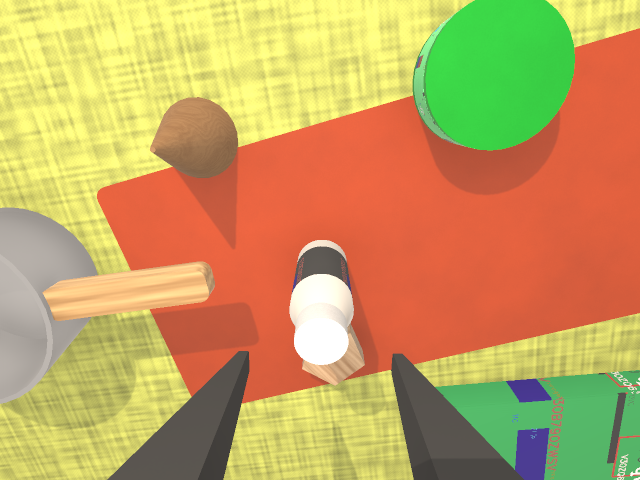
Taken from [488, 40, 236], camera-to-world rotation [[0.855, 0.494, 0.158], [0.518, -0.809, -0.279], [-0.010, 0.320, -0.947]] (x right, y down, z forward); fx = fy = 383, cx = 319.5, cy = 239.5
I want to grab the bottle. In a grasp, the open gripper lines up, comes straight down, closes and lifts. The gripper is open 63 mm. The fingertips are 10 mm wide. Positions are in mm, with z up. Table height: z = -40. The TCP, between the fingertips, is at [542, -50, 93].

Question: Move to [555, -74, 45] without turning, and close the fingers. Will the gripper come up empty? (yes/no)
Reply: yes
